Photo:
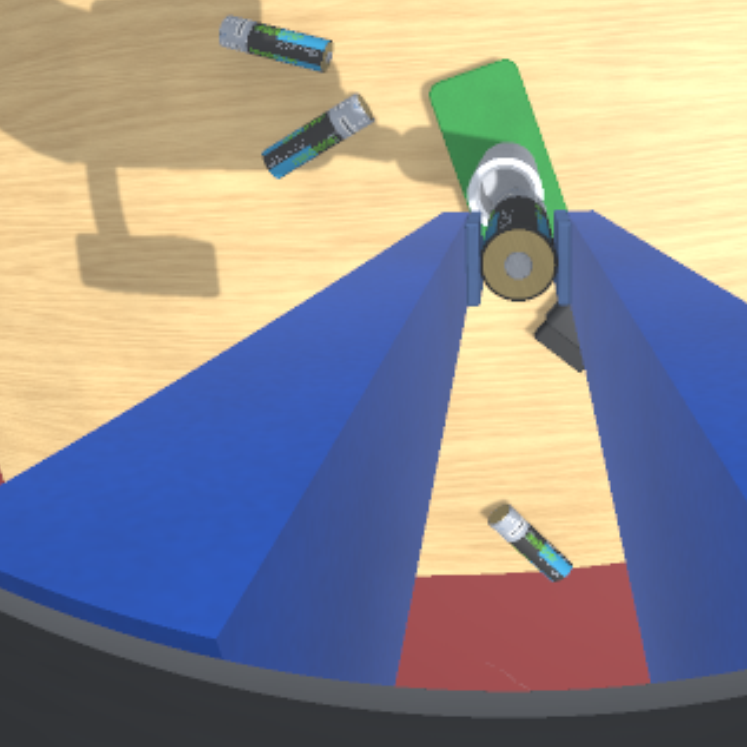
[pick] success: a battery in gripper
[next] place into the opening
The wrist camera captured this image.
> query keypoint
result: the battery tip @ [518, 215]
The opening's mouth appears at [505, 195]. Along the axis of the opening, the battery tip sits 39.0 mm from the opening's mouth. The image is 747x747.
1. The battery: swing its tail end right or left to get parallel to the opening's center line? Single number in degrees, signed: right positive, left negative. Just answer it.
0

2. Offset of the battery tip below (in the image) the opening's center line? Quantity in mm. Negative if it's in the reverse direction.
-1

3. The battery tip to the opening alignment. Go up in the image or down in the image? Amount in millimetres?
down, 1 mm

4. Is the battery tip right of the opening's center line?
yes
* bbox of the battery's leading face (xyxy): [490, 187, 546, 242]
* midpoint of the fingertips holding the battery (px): [518, 248]
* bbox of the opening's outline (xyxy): [479, 168, 531, 220]
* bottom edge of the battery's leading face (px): [518, 242]
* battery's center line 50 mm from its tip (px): [518, 264]
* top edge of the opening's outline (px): [505, 168]
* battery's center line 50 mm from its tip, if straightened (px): [519, 265]
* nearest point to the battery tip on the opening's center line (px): [502, 218]
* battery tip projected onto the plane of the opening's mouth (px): [518, 192]
